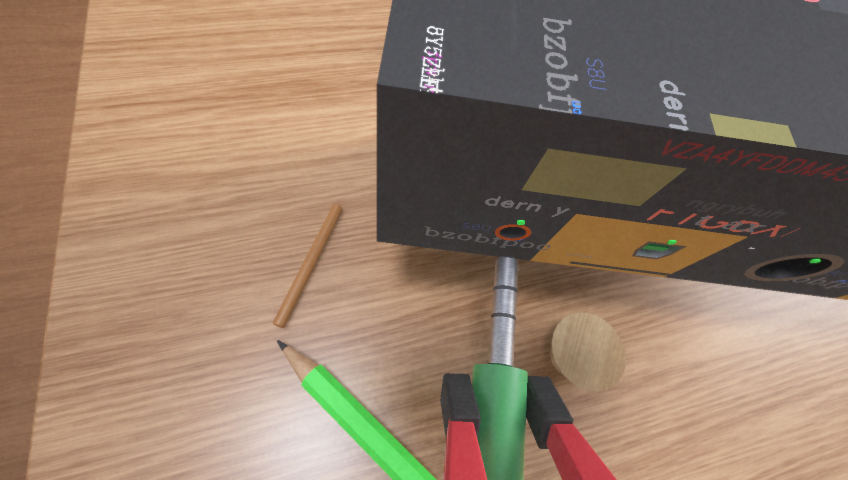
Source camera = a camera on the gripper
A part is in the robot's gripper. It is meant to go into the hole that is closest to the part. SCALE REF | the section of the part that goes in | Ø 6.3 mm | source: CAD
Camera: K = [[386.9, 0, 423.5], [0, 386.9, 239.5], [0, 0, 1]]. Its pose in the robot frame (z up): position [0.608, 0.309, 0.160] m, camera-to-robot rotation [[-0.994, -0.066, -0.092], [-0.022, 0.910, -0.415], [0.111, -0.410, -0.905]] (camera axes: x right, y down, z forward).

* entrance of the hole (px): (512, 232)
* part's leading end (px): (507, 259)
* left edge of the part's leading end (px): (499, 258)
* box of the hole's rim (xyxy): [499, 226, 526, 238]
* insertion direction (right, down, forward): [0.09, -0.90, 0.42]
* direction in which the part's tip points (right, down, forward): [0.15, -0.89, 0.43]
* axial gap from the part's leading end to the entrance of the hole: 3.7 mm
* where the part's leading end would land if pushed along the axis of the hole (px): (507, 247)
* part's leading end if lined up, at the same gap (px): (512, 245)
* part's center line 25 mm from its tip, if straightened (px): (507, 350)
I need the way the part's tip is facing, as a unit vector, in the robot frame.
[-0.13, -0.99, 0.00]
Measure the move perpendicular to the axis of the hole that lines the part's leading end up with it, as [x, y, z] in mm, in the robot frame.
[1.4, -0.1, 9.2]
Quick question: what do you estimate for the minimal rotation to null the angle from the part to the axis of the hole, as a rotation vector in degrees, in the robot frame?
[0, 0, 4]
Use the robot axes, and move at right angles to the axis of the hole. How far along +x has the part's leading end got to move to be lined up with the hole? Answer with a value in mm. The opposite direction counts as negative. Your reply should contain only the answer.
1.4
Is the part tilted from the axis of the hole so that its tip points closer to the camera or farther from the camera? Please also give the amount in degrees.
1° farther
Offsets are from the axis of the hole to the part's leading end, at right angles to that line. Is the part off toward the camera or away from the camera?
away from the camera
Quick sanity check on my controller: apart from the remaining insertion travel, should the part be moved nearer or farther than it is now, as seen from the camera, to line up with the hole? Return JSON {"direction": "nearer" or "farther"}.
{"direction": "nearer"}
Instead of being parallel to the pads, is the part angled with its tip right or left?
right
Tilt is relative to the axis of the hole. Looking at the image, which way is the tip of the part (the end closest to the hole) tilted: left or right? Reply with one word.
right
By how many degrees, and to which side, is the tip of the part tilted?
4° to the right
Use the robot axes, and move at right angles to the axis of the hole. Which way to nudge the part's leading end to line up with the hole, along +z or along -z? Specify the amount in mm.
9.2 mm +z
